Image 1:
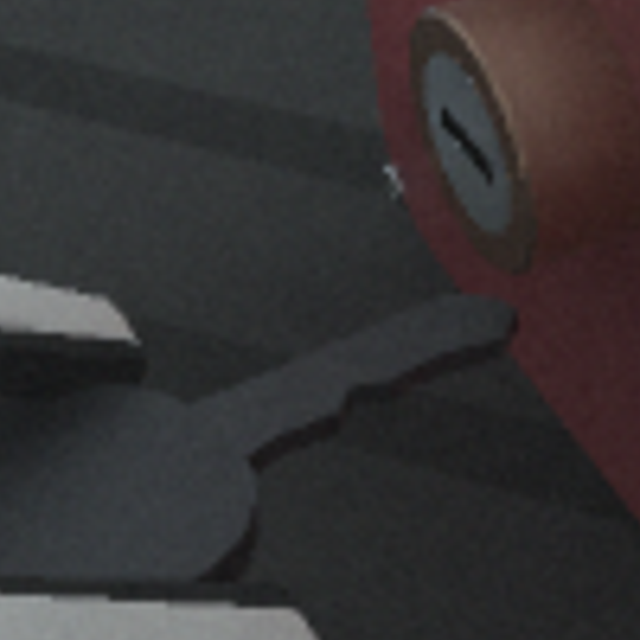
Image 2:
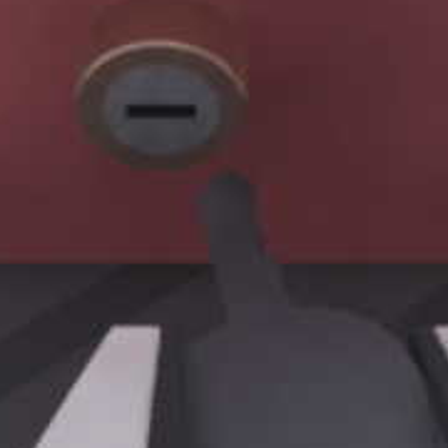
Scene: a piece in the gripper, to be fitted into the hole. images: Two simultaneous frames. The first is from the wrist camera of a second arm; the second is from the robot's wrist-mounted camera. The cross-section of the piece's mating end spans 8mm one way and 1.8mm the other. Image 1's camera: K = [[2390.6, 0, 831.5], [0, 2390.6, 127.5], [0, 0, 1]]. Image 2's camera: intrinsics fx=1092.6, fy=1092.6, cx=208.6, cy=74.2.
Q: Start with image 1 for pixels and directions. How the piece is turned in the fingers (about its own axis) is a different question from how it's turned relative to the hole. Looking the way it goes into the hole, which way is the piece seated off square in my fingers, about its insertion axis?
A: Counterclockwise
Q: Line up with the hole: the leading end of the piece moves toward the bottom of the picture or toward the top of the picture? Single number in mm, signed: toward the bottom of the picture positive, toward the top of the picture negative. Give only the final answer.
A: -12.8
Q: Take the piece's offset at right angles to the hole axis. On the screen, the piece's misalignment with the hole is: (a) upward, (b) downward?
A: (b) downward
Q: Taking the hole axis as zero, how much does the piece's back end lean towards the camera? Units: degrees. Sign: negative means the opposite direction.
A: 11
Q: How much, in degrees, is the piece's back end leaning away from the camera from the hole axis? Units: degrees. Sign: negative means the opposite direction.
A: -11
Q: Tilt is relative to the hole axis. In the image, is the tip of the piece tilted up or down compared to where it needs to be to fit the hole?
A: up
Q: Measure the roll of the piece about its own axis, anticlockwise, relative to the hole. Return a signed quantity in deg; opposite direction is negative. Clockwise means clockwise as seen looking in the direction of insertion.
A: 6
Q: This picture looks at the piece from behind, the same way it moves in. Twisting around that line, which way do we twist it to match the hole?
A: Clockwise.
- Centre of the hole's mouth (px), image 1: (466, 144)
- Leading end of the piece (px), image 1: (508, 313)
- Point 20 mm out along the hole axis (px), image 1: (206, 232)
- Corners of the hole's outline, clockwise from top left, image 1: (441, 102), (491, 162), (493, 186), (443, 126)
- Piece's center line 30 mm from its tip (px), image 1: (141, 479)
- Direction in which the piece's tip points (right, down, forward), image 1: [0.73, -0.32, 0.61]
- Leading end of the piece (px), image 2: (224, 178)
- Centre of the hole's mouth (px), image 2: (160, 111)
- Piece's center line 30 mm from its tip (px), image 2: (279, 364)
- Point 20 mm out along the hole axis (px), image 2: (154, 237)
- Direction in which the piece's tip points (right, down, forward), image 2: [-0.17, -0.56, 0.81]
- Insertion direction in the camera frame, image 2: [0.00, -0.64, 0.77]
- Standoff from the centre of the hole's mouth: 1.0 mm
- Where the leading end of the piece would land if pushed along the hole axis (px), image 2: (224, 172)
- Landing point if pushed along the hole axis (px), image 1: (521, 308)
